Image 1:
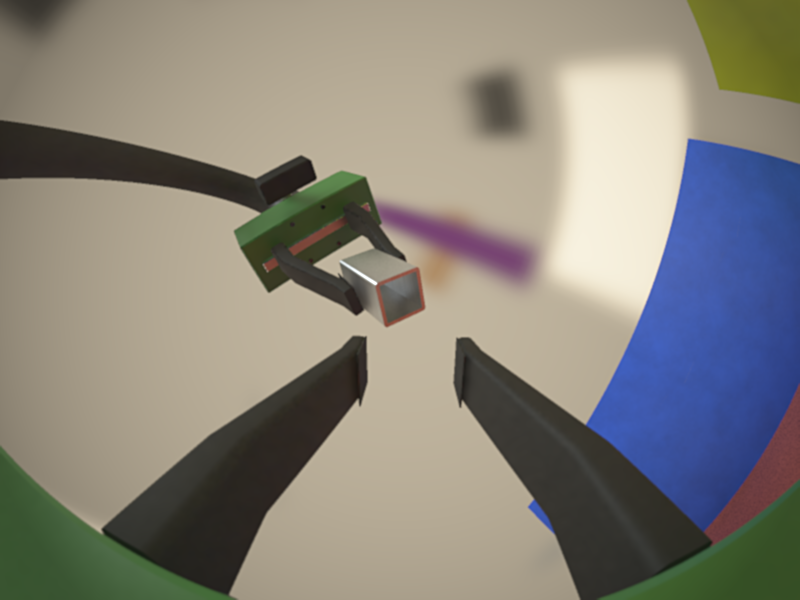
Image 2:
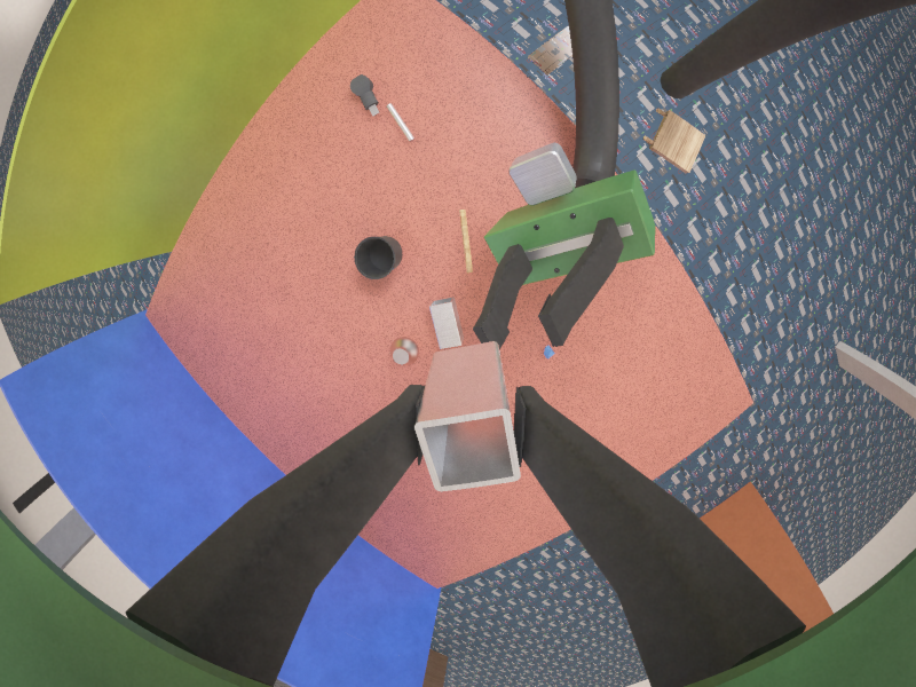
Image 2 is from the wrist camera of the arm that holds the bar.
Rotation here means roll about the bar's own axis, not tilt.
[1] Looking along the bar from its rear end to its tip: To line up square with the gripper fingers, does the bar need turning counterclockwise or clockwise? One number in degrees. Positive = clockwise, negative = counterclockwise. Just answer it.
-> 12
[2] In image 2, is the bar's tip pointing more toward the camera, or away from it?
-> Away
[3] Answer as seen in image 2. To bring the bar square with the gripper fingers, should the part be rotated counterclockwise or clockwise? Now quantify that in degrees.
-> Clockwise, 12 degrees
